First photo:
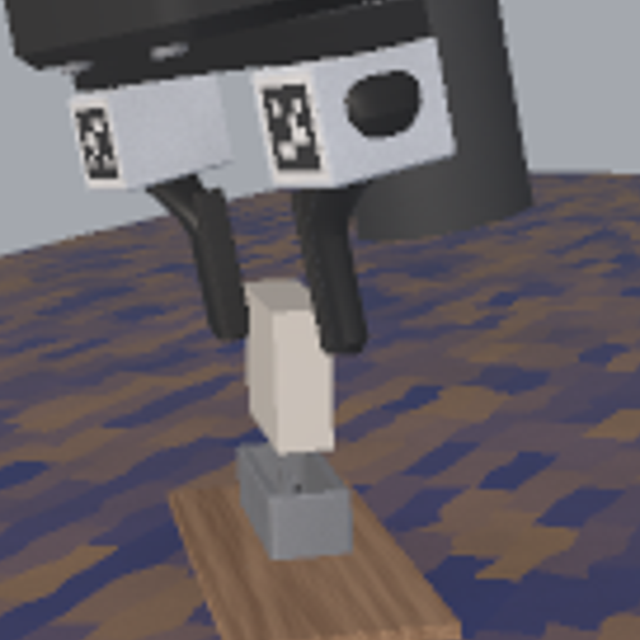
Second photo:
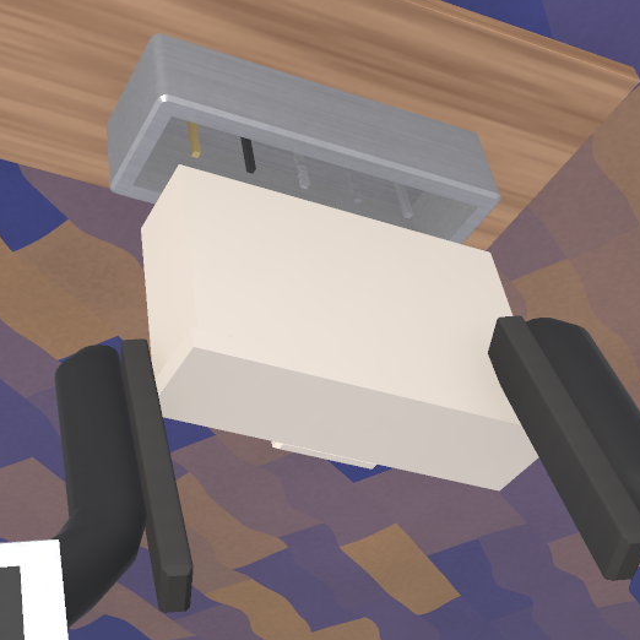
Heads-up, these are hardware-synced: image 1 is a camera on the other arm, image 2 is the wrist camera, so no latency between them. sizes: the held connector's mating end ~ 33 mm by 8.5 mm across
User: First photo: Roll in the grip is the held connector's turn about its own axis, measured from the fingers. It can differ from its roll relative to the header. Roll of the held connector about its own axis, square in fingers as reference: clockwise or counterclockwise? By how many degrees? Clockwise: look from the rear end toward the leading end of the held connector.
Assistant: Clockwise, 21°
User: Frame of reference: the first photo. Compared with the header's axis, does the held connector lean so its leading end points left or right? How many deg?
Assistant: 0°
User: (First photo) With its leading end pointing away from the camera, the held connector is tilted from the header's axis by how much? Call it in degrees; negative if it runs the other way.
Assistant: 0
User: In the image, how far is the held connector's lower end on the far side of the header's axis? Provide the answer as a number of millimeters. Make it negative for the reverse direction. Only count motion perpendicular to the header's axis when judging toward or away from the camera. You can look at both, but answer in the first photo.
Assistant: 0
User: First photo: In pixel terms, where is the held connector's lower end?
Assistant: [289, 430]
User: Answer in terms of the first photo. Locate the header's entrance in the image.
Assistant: [291, 466]
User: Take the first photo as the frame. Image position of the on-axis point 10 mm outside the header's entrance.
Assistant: [288, 405]
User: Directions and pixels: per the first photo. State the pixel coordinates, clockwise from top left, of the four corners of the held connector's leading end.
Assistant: [249, 412], [299, 408], [333, 450], [278, 455]
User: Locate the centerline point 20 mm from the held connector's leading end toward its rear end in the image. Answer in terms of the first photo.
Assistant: [285, 306]
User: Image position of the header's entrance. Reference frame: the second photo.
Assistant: [307, 196]
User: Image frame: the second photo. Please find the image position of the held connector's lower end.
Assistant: [317, 238]
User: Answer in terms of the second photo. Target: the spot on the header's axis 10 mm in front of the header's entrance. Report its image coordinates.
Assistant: [323, 269]
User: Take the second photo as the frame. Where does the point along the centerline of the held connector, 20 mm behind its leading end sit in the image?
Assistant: [354, 406]
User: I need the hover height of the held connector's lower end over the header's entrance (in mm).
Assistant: 6 mm
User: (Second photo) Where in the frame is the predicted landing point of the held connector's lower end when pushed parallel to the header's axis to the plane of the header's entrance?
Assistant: [308, 195]
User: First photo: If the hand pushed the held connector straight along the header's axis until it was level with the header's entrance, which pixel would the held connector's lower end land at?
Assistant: [290, 466]
